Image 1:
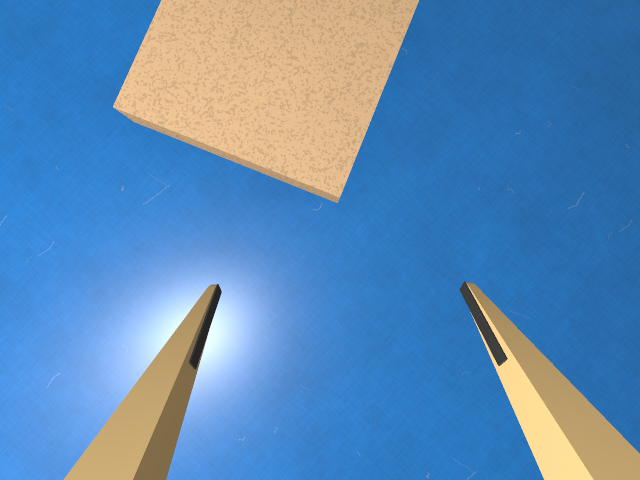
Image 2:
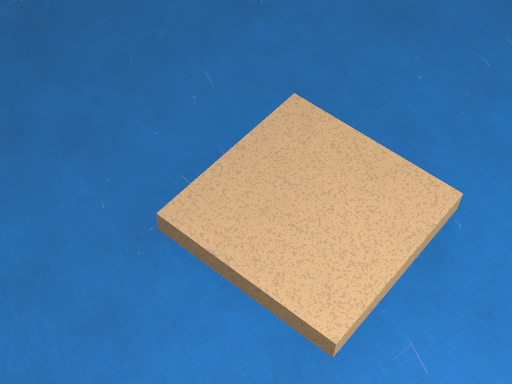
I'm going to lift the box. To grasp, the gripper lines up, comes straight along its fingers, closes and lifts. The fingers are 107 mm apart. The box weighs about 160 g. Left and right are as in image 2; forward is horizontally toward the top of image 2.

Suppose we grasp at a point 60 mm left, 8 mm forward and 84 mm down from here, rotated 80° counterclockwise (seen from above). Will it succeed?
No.
